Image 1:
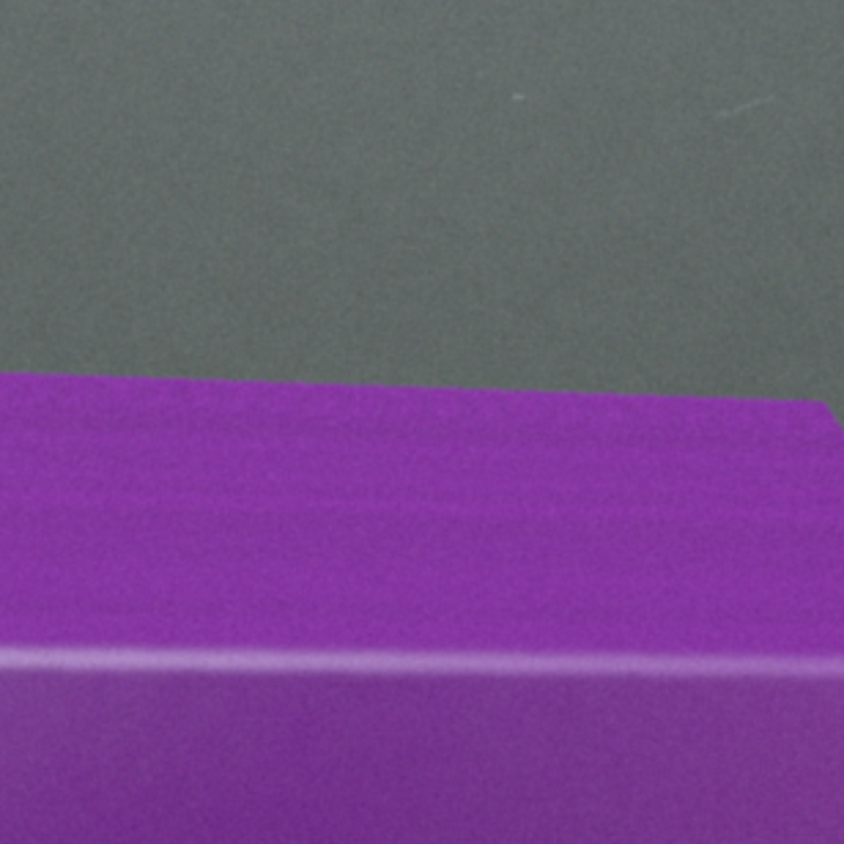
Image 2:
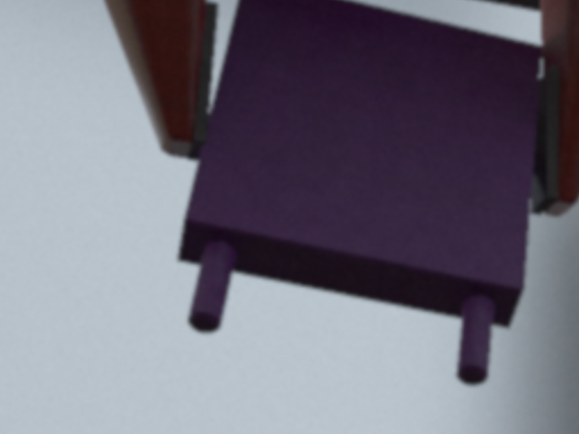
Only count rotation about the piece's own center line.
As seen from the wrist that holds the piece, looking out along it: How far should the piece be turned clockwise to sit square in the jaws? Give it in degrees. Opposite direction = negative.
-4
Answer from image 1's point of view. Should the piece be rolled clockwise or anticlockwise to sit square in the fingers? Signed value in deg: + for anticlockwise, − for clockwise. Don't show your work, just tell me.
4
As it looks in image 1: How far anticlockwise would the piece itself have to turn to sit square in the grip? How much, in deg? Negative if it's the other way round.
4
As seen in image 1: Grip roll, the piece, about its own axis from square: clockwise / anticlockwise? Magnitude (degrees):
clockwise, 4°
